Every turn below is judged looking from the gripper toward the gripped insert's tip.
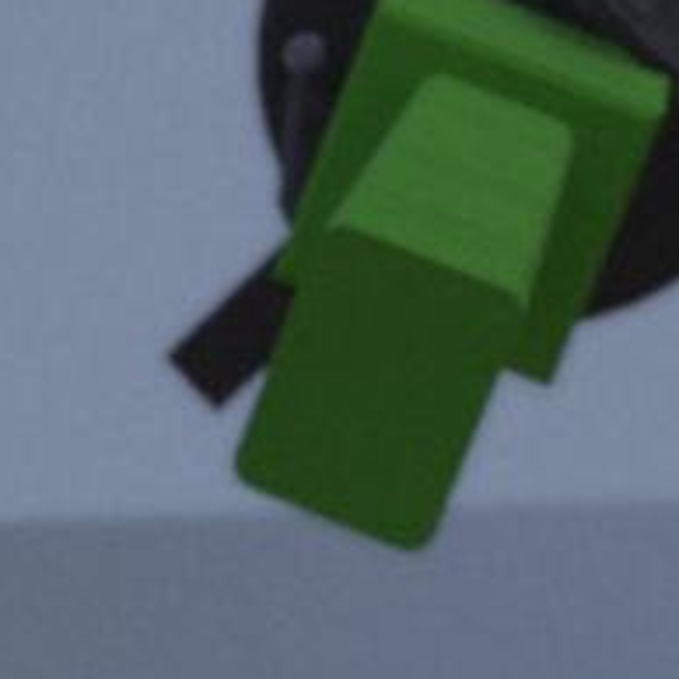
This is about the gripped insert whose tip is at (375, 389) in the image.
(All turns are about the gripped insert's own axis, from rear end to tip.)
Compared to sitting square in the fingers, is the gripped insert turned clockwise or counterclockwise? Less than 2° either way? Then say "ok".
clockwise
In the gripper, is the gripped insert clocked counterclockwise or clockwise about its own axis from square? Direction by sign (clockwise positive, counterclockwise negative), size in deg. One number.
24.3
